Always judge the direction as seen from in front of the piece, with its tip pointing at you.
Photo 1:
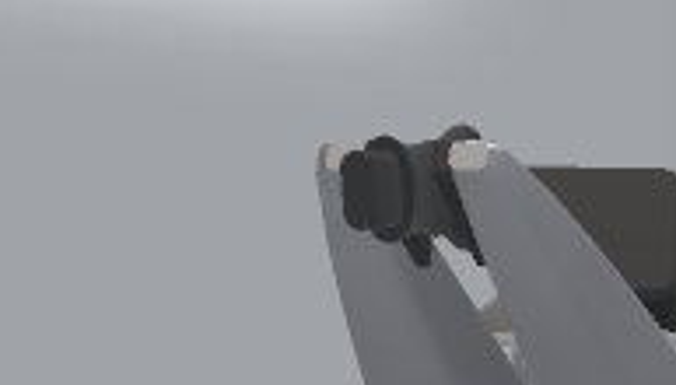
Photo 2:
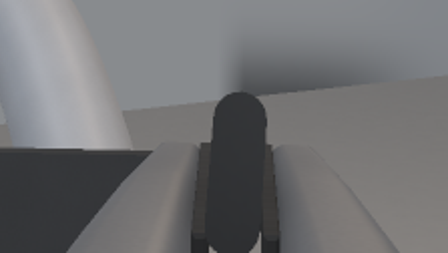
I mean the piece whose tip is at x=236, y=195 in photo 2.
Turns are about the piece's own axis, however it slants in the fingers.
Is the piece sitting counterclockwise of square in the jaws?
Yes
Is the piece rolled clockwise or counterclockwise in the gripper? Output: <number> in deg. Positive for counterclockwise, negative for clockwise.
+4
